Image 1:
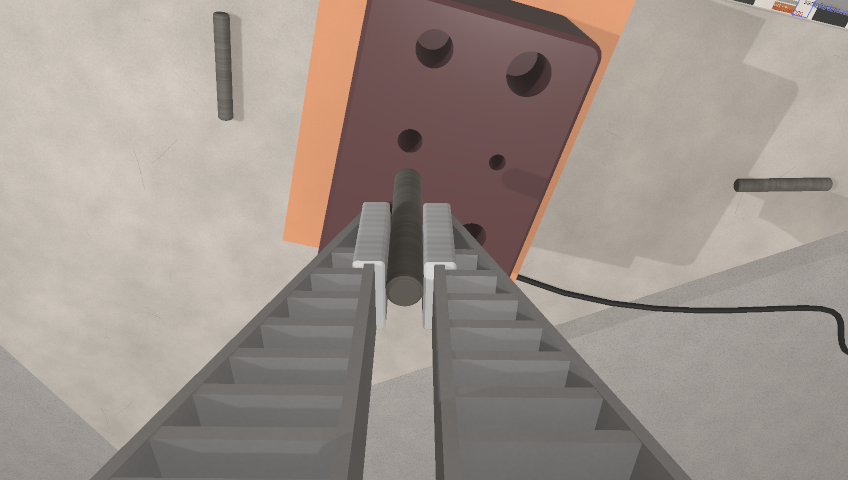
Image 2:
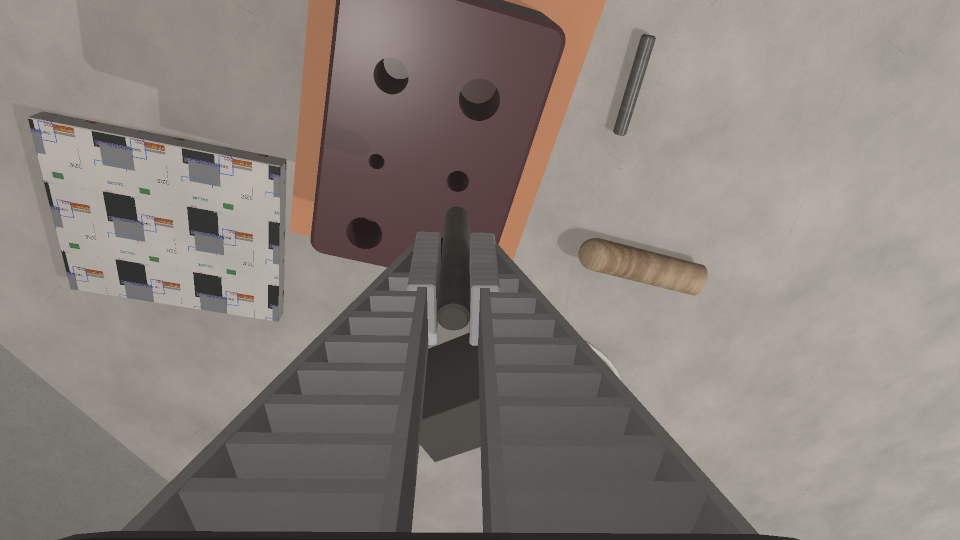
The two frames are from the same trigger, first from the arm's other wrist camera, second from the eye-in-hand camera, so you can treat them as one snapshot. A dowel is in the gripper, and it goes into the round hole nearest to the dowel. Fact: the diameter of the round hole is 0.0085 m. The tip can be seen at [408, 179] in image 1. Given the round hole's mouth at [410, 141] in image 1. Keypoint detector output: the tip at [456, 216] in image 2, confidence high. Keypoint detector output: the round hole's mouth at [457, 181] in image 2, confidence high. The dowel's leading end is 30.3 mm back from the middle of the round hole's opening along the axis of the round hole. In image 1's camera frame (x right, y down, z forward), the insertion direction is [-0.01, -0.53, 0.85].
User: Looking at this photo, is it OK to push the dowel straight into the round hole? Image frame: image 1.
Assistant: Yes. It's lined up and straight, so guide it straight in.
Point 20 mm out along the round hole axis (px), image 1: [409, 165]
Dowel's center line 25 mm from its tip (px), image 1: [406, 222]
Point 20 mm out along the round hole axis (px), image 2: [457, 203]
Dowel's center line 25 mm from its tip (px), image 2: [455, 254]
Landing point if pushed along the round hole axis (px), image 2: [458, 181]
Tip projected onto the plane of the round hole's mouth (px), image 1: [409, 141]

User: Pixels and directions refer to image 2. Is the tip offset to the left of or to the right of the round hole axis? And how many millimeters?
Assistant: 0.1 mm right
